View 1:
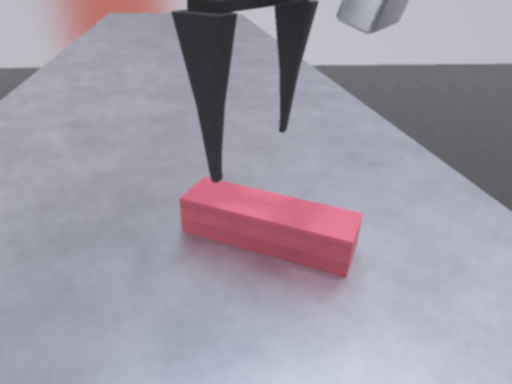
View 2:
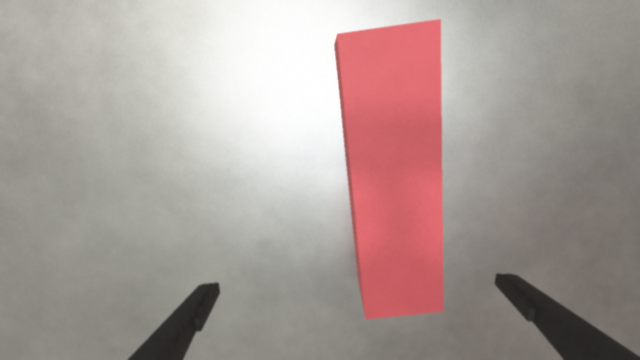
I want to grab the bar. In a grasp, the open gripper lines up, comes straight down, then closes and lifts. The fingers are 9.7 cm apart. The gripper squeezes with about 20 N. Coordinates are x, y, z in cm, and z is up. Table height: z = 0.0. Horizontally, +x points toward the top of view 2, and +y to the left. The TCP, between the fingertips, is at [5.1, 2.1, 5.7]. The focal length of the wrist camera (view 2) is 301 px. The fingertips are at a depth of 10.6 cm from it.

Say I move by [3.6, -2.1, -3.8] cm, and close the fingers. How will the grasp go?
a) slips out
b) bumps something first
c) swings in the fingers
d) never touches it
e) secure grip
e
